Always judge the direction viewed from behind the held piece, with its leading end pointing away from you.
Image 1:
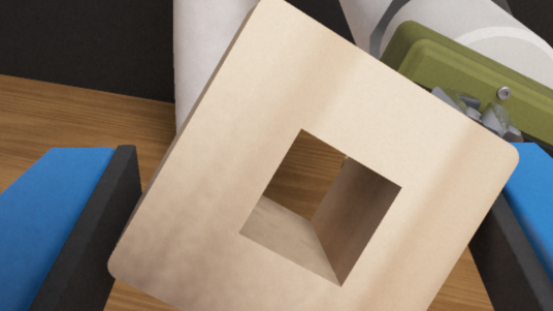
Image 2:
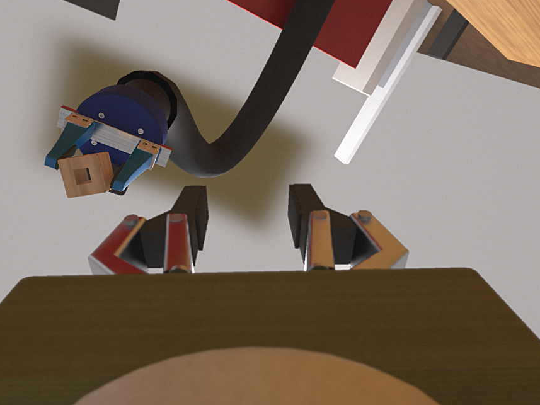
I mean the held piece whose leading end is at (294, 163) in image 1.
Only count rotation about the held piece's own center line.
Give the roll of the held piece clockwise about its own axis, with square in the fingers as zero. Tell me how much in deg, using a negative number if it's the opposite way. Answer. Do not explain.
32
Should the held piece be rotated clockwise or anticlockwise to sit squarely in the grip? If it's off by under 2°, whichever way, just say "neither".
anticlockwise
